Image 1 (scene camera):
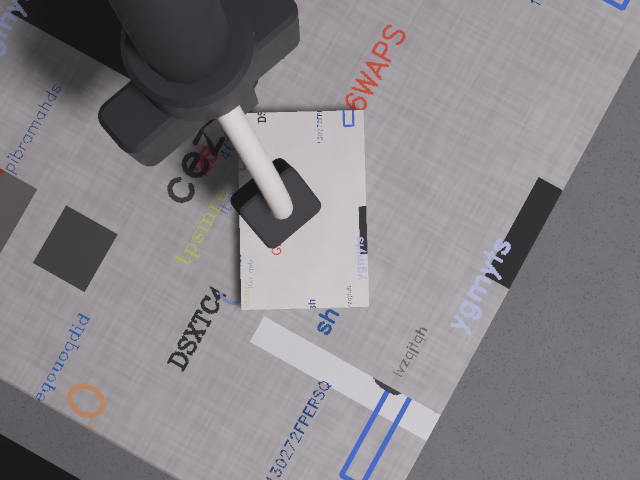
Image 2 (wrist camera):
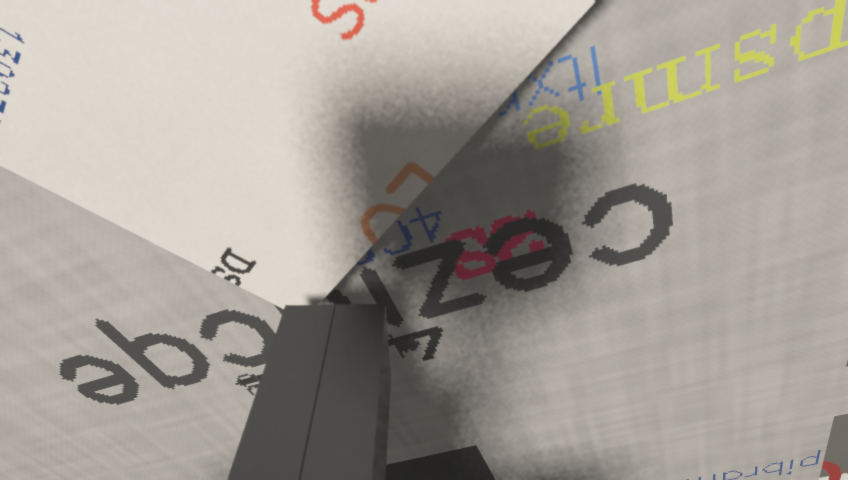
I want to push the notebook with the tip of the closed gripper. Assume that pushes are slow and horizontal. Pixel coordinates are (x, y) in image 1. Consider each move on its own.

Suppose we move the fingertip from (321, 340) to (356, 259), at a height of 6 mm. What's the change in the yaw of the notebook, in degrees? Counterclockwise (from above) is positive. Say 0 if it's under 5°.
22

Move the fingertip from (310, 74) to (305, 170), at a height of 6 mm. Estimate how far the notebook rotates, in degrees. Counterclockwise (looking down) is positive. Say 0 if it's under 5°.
0

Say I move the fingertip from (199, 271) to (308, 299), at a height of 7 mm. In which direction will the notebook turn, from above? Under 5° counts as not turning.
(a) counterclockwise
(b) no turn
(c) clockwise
a
